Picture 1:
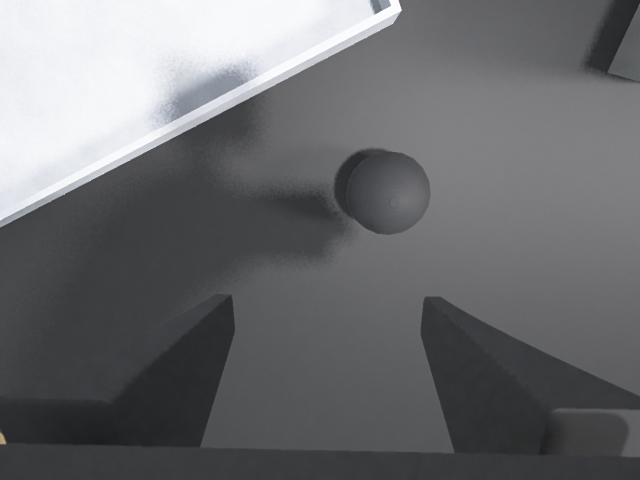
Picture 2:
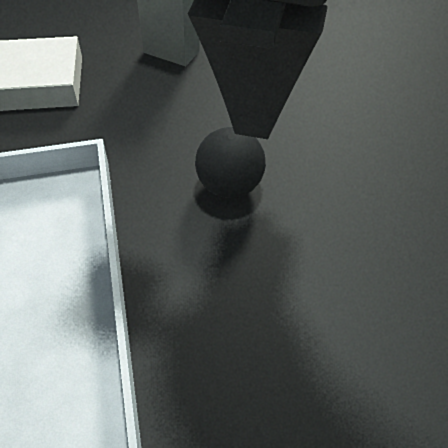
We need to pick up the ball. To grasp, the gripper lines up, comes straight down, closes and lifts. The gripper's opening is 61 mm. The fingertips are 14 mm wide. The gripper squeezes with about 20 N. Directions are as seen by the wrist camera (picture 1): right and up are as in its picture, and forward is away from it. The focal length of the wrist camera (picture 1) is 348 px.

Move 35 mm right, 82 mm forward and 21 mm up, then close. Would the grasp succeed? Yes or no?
No

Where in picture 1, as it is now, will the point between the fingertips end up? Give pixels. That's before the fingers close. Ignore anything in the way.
(387, 245)

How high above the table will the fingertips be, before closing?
26 mm

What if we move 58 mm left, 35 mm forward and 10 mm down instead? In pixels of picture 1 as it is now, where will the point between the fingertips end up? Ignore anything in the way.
(190, 319)

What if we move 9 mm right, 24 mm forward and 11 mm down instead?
(348, 330)

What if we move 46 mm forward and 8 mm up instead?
(325, 275)

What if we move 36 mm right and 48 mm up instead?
(439, 165)
